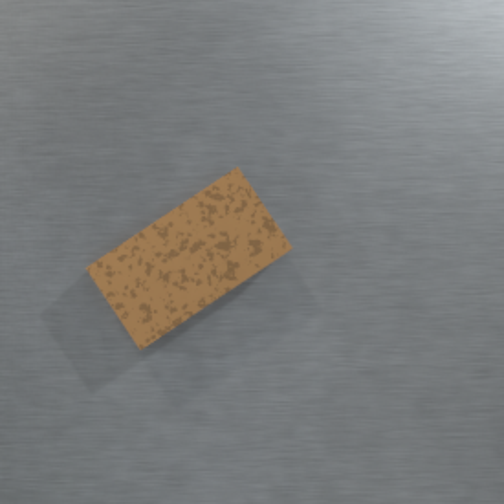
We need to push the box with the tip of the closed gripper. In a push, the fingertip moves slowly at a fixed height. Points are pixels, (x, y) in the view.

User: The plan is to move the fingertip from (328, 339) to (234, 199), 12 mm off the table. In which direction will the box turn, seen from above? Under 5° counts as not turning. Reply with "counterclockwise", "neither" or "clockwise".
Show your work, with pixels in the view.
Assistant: In the view, it goes mostly up.
The center of mass is at (187, 259).
The push's line passes right of the center of mass.
Pushing up, right of the center of mass, turns it counterclockwise.
Answer: counterclockwise
